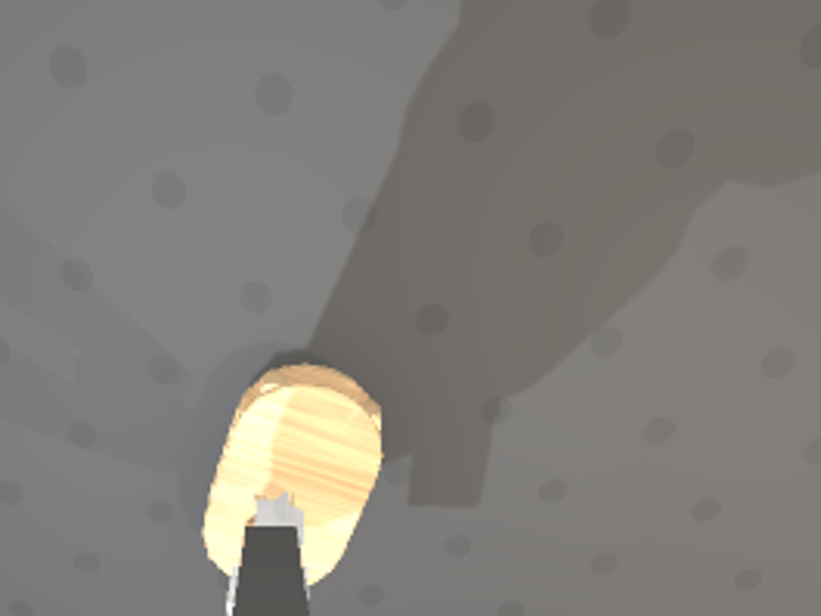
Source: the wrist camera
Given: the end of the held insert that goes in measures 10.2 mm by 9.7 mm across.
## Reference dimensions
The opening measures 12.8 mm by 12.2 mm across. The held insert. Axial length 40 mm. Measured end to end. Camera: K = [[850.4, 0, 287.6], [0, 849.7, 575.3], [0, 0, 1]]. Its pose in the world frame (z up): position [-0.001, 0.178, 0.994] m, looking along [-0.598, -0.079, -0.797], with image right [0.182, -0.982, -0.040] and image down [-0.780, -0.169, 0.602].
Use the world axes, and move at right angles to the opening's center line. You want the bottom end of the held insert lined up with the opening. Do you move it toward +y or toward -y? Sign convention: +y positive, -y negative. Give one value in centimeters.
0.07
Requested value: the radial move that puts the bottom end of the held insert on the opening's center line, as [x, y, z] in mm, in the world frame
[-1.8, 0.7, 0.0]
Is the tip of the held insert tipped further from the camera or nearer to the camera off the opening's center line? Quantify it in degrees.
Unclear from this view: probably between 10 degrees nearer and 18 degrees further. I'd look again from closer, or from another side.
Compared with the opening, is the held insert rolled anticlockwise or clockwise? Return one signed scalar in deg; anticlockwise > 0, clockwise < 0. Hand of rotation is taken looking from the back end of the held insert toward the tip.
18
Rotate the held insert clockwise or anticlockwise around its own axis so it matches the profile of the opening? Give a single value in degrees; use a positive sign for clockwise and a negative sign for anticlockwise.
18
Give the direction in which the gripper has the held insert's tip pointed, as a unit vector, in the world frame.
[0.01, 0.00, -1.00]
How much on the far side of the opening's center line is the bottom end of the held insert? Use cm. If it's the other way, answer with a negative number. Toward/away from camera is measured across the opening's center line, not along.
-0.17
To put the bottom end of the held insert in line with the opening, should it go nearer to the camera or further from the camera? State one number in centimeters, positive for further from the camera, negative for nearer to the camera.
0.17
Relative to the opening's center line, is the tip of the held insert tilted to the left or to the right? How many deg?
Hard to tell from this view: probably between 6 degrees left and 22 degrees right. I'd look again from closer, or from another side.
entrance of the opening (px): [274, 516]
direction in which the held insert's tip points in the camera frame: [0.04, -0.61, 0.79]
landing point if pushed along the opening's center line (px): [279, 510]
